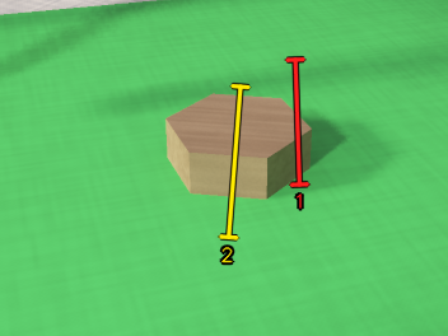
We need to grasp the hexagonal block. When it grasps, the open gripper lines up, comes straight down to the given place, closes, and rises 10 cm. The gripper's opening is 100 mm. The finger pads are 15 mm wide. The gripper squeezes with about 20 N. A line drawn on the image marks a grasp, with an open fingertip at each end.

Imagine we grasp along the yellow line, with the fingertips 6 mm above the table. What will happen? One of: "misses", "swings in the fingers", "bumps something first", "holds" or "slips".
holds
